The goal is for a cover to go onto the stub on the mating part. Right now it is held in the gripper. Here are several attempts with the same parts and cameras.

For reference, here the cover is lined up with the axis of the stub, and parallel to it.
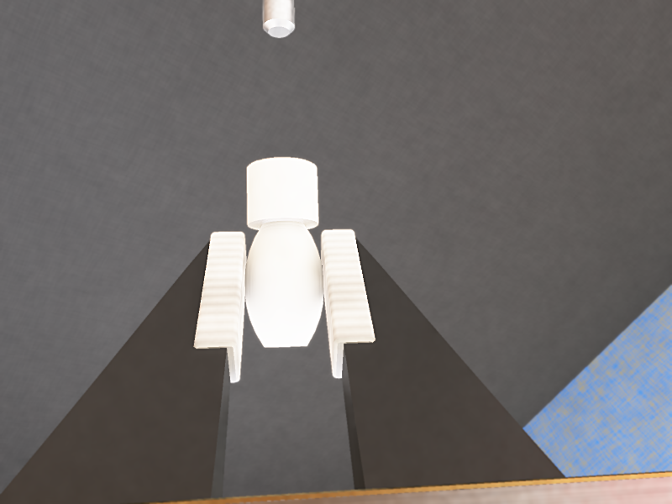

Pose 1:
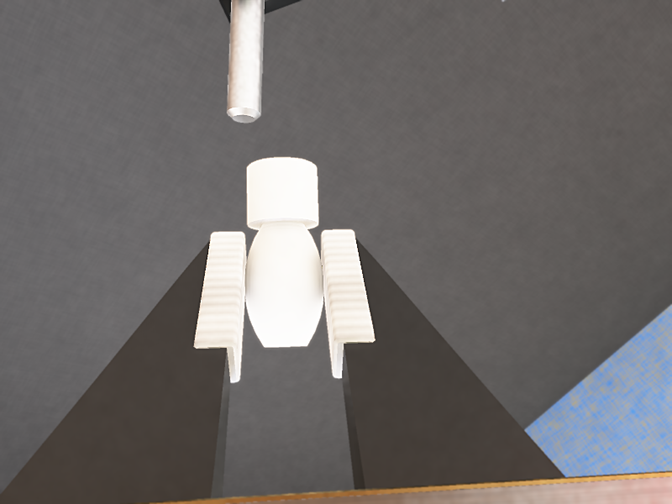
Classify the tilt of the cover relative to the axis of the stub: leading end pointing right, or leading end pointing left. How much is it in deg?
2.7 degrees left

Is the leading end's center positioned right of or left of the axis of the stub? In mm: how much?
7.9 mm right

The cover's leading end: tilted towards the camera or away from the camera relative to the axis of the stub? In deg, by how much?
1.5 degrees away

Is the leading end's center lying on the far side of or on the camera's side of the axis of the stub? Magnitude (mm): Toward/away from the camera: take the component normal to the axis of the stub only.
3.0 mm to the far side

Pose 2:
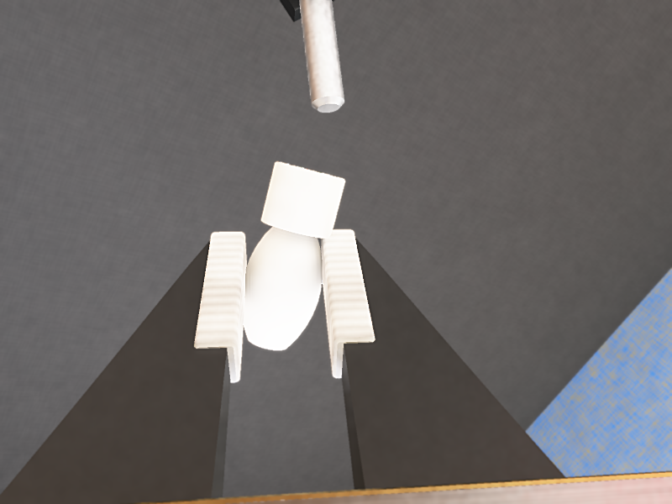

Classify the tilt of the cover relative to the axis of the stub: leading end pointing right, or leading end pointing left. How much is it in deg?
21.1 degrees right

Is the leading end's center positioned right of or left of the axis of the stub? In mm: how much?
4.9 mm left

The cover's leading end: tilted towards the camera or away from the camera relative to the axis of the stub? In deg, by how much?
16.2 degrees towards

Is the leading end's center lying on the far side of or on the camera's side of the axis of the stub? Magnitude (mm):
0.7 mm to the camera's side

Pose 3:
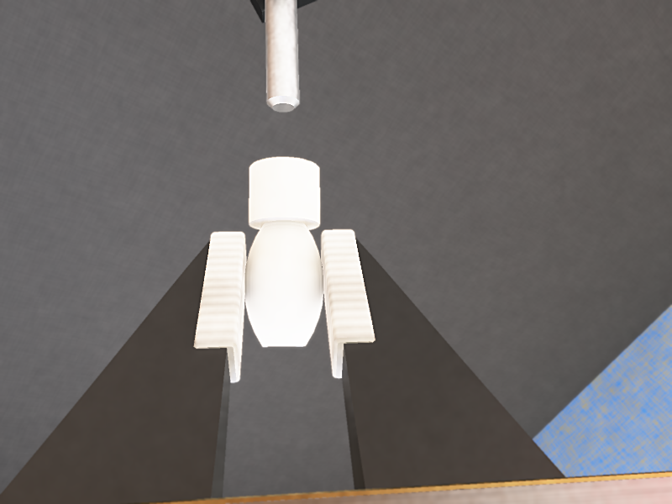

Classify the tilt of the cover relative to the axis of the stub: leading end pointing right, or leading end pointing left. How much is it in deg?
1.4 degrees right

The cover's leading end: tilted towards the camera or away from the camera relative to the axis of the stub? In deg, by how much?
0.1 degrees away

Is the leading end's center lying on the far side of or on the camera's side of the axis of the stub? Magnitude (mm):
1.7 mm to the far side

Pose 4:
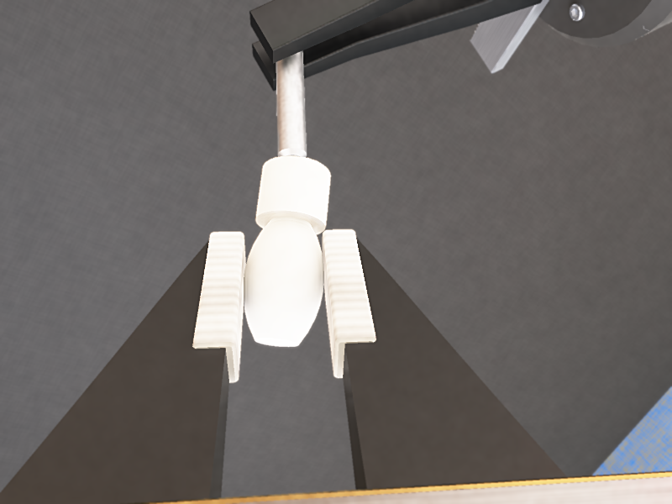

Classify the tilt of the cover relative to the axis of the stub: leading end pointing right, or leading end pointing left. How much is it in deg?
7.6 degrees right

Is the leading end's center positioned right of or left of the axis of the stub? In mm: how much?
0.9 mm right

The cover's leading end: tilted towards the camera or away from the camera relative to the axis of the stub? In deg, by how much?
0.7 degrees away

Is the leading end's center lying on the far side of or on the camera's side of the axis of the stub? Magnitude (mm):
11.1 mm to the camera's side

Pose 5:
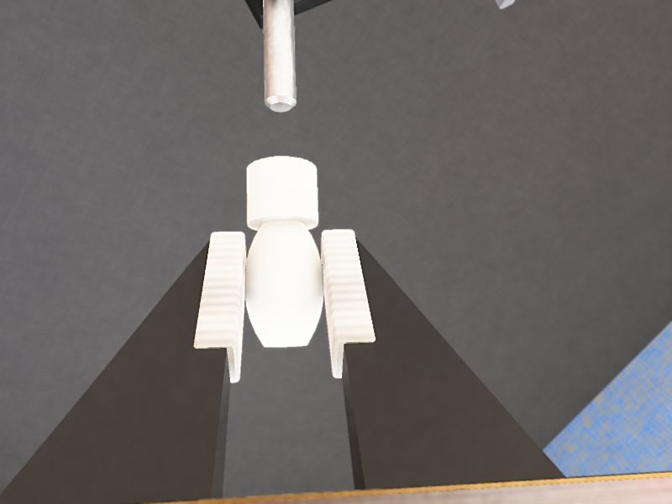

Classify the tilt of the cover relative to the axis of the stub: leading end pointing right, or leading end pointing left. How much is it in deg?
0.0 degrees

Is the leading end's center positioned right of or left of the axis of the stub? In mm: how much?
0.0 mm

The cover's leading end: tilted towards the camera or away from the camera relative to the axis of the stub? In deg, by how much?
0.0 degrees

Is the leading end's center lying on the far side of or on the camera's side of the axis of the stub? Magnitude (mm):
1.7 mm to the camera's side
